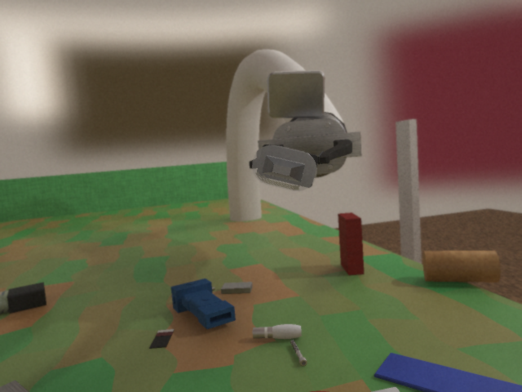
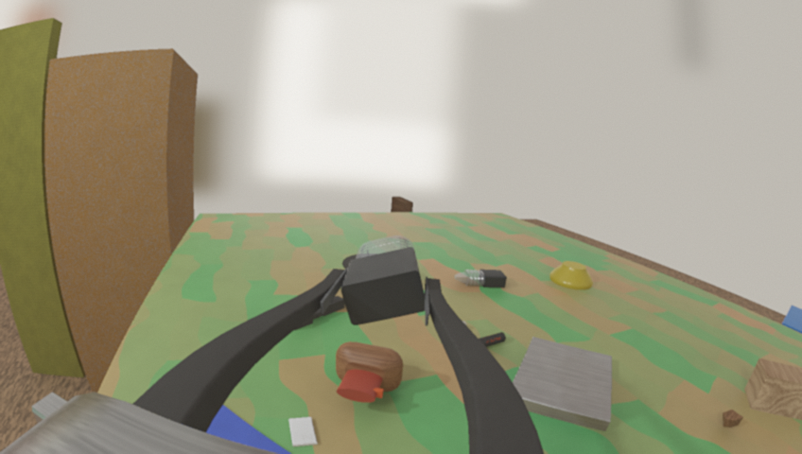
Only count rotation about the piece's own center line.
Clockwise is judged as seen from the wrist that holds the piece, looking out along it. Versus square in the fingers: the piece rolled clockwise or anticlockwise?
anticlockwise

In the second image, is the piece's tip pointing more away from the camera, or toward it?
away
